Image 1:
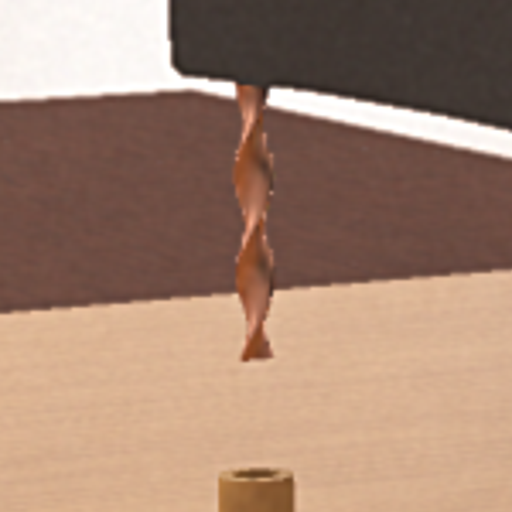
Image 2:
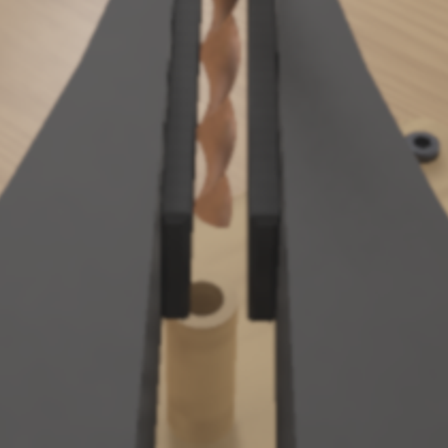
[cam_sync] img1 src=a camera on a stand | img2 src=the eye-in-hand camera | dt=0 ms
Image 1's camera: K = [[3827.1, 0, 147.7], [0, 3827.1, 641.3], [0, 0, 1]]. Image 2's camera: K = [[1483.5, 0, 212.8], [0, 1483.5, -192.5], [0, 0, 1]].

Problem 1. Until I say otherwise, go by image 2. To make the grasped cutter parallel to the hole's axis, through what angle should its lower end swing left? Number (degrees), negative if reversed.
-1.2

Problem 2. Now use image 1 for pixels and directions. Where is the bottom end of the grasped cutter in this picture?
(256, 359)

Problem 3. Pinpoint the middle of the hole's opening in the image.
(255, 474)

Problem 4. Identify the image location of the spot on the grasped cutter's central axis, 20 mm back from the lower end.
(253, 125)

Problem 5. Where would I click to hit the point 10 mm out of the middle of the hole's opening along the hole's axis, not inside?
(252, 359)

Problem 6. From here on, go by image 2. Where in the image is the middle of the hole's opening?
(201, 298)

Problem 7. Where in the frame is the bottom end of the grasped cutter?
(212, 219)

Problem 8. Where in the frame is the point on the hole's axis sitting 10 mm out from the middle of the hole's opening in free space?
(202, 219)

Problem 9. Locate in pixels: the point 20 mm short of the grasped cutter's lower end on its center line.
(220, 41)

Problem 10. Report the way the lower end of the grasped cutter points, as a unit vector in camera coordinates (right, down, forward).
[-0.03, 0.86, 0.50]

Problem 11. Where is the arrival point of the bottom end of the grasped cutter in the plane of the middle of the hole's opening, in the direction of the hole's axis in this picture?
(211, 297)

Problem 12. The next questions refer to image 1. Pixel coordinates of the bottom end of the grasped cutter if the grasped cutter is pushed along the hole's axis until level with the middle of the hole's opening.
(259, 472)
